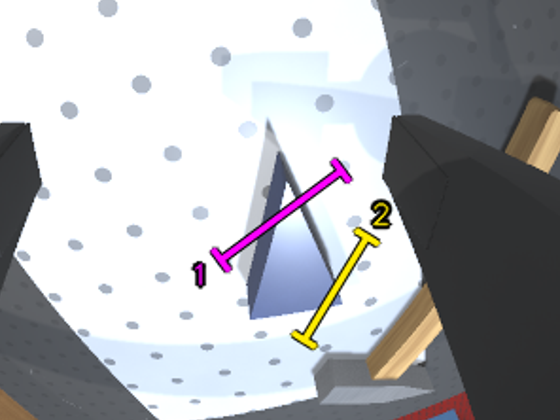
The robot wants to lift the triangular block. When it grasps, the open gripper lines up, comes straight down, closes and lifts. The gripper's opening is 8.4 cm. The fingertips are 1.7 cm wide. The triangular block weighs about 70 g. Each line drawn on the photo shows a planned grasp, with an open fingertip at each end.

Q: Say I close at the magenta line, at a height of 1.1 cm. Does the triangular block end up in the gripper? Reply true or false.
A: true
